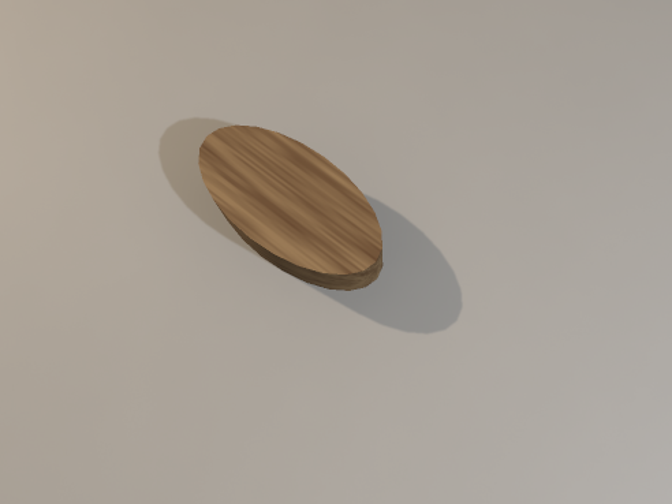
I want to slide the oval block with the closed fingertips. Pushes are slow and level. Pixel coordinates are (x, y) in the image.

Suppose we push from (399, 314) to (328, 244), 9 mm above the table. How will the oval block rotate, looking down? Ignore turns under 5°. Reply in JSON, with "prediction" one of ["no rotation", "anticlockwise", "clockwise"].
{"prediction": "no rotation"}
